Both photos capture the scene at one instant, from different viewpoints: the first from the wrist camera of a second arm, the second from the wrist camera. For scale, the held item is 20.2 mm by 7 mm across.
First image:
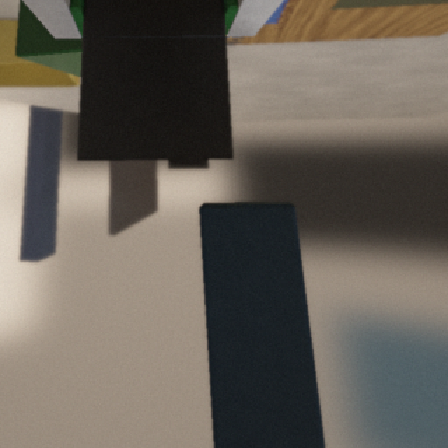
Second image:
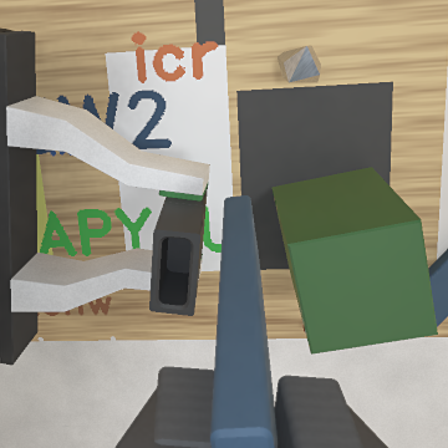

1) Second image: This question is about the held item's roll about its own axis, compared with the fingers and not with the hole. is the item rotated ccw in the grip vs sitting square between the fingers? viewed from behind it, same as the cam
yes

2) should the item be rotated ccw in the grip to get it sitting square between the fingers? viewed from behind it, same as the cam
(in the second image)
no

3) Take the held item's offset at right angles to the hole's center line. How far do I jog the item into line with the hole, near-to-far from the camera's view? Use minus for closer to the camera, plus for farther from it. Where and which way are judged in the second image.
+20.1 mm

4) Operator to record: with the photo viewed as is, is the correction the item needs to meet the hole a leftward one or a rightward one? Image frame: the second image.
Leftward

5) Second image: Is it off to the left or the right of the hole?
right

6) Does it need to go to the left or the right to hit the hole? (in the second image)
left

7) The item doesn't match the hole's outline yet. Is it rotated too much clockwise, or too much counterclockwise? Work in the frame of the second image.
It's rotated too much counterclockwise.
